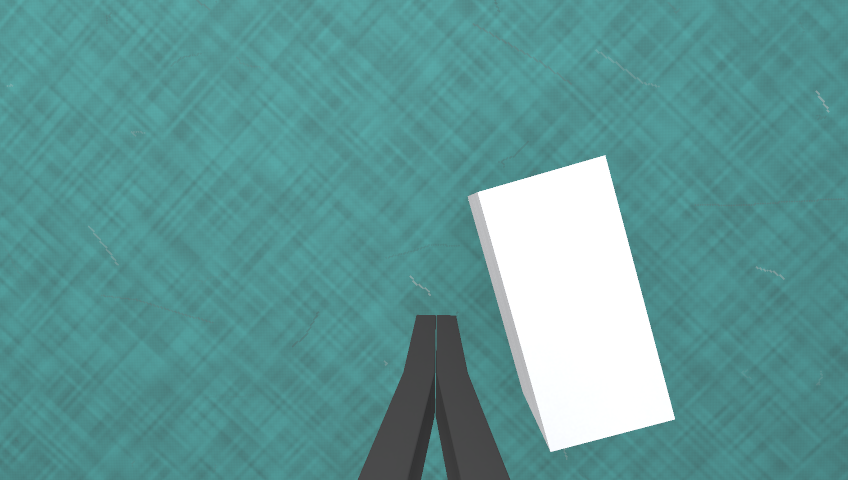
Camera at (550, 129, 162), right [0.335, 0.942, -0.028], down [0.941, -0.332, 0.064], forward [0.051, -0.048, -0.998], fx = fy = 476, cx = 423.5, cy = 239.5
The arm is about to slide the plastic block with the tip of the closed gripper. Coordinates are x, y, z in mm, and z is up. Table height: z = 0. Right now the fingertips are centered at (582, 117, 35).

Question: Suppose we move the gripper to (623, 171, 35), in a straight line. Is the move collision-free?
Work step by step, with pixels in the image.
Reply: Path of the gripper's tip: (436, 336) to (676, 412)
Height above the table: 35 mm to 35 mm
After 18 mm, a finger hits the plastic block at (518, 336).
Answer: No
